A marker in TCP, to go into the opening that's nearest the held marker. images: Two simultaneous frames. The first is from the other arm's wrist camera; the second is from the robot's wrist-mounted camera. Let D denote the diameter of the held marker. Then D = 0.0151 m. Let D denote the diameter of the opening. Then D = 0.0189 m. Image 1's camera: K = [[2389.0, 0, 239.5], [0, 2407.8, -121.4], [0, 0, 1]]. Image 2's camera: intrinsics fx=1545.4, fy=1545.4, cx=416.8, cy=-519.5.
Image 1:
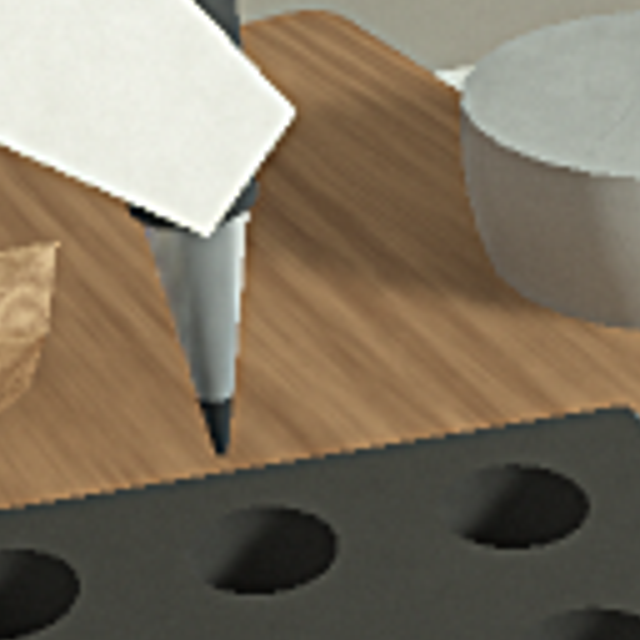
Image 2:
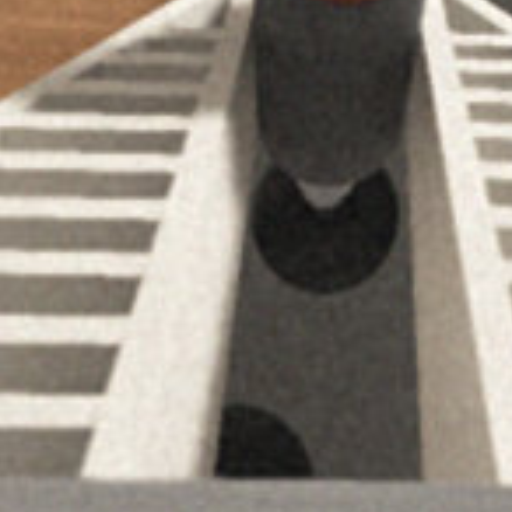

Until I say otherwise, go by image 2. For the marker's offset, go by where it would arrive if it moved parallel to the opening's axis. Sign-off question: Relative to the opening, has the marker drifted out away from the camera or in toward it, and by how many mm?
In toward the camera, 4.2 mm
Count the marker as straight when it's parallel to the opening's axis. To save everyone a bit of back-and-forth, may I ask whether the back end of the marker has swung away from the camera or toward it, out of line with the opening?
Toward
